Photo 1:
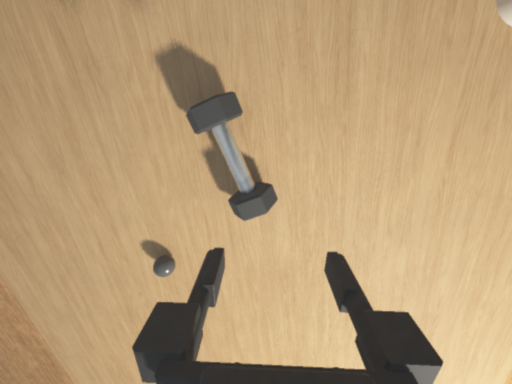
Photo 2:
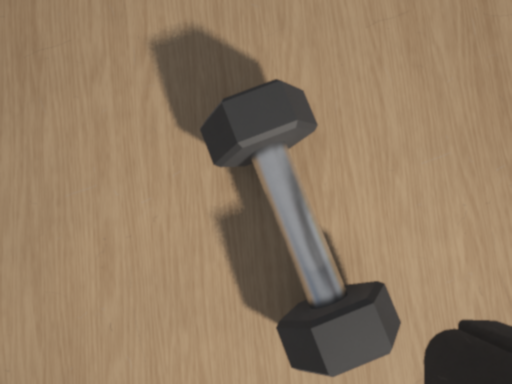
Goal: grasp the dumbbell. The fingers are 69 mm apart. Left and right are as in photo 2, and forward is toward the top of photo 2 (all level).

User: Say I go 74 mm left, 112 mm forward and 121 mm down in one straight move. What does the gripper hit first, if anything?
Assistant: Nothing
